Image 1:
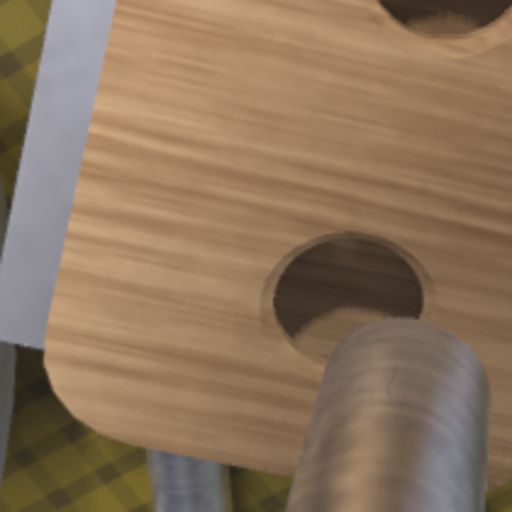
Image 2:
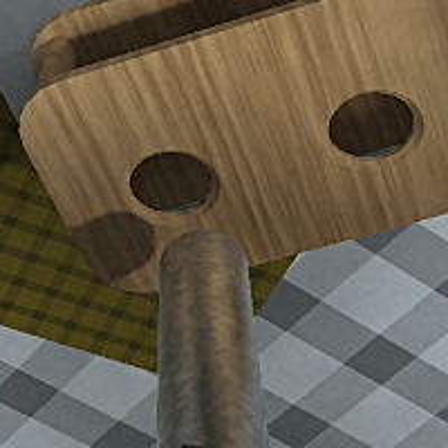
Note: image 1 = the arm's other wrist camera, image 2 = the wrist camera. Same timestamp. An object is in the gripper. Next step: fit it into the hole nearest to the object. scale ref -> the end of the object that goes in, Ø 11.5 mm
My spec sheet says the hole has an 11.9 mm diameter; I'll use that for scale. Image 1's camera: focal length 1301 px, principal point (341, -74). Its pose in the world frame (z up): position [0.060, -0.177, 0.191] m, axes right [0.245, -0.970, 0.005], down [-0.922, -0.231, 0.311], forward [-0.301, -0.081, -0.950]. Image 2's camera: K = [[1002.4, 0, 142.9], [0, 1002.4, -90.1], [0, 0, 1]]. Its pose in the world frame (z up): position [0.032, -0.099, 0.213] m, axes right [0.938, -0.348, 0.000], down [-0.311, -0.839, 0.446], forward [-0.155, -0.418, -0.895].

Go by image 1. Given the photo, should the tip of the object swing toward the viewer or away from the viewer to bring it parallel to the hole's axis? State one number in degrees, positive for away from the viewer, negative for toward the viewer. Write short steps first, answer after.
If it were straight, the object would be seen about 38° from end-on
It's seen about 34° from end-on
Its tail end leans 38 - 34 = 4° toward the viewer, so its tip points away from the viewer
=> -4
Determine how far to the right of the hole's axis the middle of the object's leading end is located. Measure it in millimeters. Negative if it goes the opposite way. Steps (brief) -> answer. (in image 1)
Tip at (406, 393), hole at (348, 310)
Gap along the axis ≈ 12.8 mm
Pushed straight in, it lands at (397, 286)
Its miss has a component of 49.7 px to the right
Scale that way ≈ 12.87 px/mm
Offset = 49.7 / 12.87 = 3.9 mm
=> 3.9
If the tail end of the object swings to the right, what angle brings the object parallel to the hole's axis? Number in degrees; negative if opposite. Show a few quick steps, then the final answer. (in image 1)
Tip at (406, 393)
10 mm back along its center line: (389, 489)
If it were straight, that would be at (414, 501)
The difference has a component of 24.1 px to the left
At about 16.46 px/mm, that's 24.1 / 16.46 = 1.5 mm
Its tail end leans asin(1.5 / 10) = 9° that way, so its tip points to the right
=> 9
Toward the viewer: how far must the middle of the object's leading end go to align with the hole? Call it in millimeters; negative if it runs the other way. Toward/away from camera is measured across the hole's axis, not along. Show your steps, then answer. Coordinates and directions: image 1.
Image 1: tip at (406, 393), hole at (348, 310)
Image 2: tip at (203, 267), hole at (170, 188)
Let g be the gap along the axis, d the offset away from image 1's camera, and s the offset to the right in image 1
s ≈ 3.9 mm
In image 1 it looks 5.5 mm out along the axis: 0.57 g + 0.82 d - 0.03 s = 5.5
In image 2 it looks 3.8 mm across the axis (right is positive): -0.82 d + 0.57 s = 3.8
Solving: g = 12.6 mm, d = -1.9 mm
=> -1.9
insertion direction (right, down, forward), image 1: [0.00, -0.31, 0.95]
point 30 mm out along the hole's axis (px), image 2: (177, 371)
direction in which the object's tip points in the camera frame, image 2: [0.02, -0.29, 0.96]
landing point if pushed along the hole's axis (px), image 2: (198, 198)
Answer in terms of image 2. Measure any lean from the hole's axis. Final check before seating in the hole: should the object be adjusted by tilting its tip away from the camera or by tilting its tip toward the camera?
It should be adjusted by tilting its tip 10° toward the camera.
